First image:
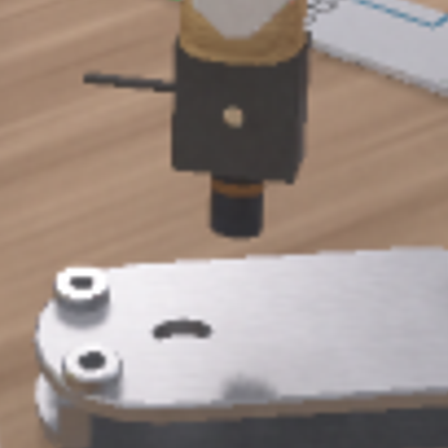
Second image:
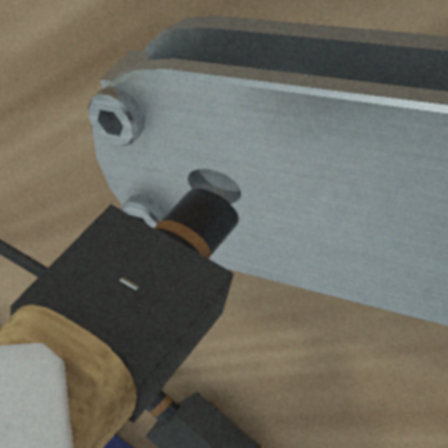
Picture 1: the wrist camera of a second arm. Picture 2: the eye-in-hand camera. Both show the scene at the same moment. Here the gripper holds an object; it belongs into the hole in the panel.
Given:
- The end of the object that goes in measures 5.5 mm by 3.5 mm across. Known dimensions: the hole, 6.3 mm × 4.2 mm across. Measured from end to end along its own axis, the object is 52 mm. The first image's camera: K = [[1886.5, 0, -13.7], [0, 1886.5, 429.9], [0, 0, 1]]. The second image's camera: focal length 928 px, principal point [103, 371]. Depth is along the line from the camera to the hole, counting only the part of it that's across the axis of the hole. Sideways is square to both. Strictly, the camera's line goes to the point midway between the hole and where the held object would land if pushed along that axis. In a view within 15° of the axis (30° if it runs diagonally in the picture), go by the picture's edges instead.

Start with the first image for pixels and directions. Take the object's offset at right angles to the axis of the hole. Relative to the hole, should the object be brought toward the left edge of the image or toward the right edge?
It should be brought toward the left edge.
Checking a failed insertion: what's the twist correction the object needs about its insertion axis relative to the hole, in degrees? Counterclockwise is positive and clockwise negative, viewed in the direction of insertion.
20.5°
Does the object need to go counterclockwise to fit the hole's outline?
Yes
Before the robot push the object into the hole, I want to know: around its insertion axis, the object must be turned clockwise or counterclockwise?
Counterclockwise
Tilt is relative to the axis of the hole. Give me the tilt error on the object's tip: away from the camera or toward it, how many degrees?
Toward the camera, 2.7°
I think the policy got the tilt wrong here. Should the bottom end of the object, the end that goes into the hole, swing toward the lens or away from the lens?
away
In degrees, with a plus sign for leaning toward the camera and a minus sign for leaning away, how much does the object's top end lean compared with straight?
-2.7°
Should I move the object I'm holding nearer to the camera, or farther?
I should move it nearer.
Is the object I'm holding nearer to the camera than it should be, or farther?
It's farther than it should be.
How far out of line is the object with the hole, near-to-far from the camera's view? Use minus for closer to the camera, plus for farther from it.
+6.3 mm
